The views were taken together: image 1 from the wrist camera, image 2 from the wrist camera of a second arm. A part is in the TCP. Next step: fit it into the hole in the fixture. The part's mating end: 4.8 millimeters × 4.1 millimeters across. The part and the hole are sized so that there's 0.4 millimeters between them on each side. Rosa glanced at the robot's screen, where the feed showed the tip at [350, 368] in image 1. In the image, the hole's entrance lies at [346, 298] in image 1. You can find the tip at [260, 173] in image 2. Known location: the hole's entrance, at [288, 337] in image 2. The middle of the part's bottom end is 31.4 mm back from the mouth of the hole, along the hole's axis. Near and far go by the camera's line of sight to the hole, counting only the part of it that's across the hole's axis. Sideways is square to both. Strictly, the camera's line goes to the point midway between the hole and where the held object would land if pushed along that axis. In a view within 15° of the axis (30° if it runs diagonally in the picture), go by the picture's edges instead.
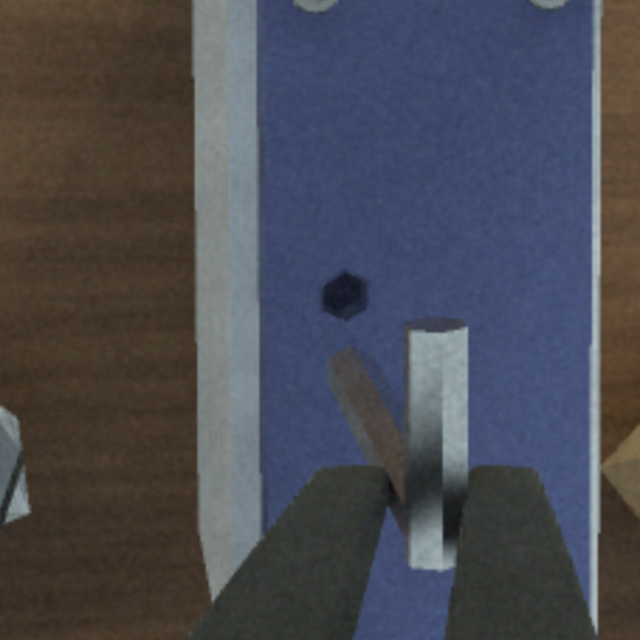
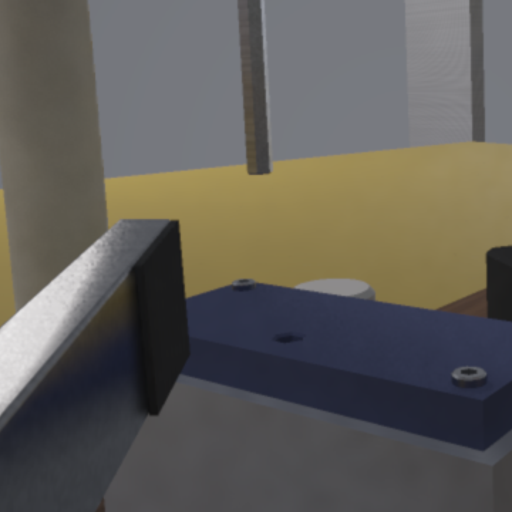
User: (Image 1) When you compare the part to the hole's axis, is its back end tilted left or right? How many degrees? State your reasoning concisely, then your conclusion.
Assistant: Tip at [350, 368]
30 mm back along its center line: [406, 472]
If it were straight, that would be at [406, 472]
The difference has a component of 0.0 px left
At about 13.12 px/mm, that's 0.0 / 13.12 = 0.0 mm
Its back end leans asin(0.0 / 30) = 0° that way
Answer: 0°
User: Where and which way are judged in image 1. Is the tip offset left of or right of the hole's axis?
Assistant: left
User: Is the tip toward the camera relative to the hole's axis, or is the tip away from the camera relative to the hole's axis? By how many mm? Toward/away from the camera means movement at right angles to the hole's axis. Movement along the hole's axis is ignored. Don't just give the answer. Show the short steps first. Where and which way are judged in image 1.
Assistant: Image 1: tip at [350, 368], hole at [346, 298]
Image 2: tip at [260, 173], hole at [288, 337]
Let g be the gap along the axis, d the offset away from image 1's camera, and s the offset to the right in image 1
s ≈ -3.2 mm
In image 1 it looks 5.7 mm out along the axis: 0.27 g + 0.96 d + 0.03 s = 5.7
In image 2 it looks 29.2 mm out along the axis: 0.95 g - 0.07 d + 0.29 s = 29.2
Solving: g = 31.5 mm, d = -2.8 mm
Answer: toward, 2.8 mm
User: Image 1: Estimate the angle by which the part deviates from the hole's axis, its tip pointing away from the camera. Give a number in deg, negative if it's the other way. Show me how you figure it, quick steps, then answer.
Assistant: If it were straight, the part would be seen about 18° from end-on
It's seen about 18° from end-on
Its back end leans 18 - 18 = 0°
Answer: 0
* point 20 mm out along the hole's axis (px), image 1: [375, 344]
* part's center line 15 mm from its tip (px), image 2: [255, 89]
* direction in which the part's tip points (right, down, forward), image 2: [0.03, 0.99, 0.13]
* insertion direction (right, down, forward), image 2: [0.03, 0.99, 0.13]
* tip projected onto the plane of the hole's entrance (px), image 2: [269, 342]
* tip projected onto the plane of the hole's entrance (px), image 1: [308, 292]
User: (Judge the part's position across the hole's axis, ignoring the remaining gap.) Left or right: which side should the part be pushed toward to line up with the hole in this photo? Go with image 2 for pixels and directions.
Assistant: right
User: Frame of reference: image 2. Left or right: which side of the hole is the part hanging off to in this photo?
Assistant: left
